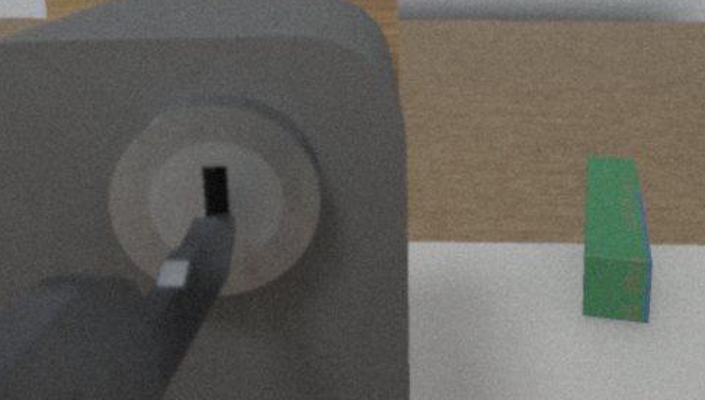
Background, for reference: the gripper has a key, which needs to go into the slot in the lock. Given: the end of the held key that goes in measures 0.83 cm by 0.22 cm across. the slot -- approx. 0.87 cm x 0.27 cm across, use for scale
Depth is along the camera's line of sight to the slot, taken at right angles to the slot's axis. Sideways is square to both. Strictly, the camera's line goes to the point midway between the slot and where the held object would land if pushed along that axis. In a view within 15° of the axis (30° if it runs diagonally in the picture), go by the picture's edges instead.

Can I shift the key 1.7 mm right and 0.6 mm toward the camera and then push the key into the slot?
No. That move goes the wrong way. Swing the key's back end 5° right and 7° toward the camera, pivoting on its tip. Shift the key 1.7 mm left and 0.6 mm toward the camera. Then push it straight in.
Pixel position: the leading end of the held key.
[224, 224]
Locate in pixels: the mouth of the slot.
[217, 203]
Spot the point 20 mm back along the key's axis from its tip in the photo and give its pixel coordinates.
[139, 359]
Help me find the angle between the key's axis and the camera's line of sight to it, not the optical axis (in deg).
35°
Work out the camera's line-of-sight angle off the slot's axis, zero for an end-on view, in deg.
26°
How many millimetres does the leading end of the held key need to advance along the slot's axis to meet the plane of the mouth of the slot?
2.7 mm
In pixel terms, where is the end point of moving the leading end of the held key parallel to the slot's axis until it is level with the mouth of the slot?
[229, 213]
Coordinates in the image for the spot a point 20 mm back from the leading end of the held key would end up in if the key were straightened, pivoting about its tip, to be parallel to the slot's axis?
[174, 341]
